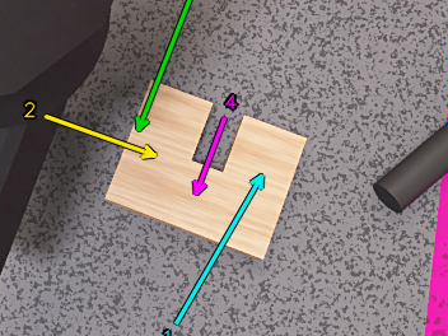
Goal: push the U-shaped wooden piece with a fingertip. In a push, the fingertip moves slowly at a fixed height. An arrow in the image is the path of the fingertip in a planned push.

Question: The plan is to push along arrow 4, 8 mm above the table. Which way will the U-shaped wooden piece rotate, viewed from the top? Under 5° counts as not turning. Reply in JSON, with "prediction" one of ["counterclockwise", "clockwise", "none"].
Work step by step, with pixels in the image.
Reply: The push goes from (224, 118) to (196, 193).
In the image, it goes mostly down.
The center of mass is at (203, 173).
The push's line passes through the center of mass.
Pushing down, through the center of mass, slides it with almost no turn.
Answer: {"prediction": "none"}
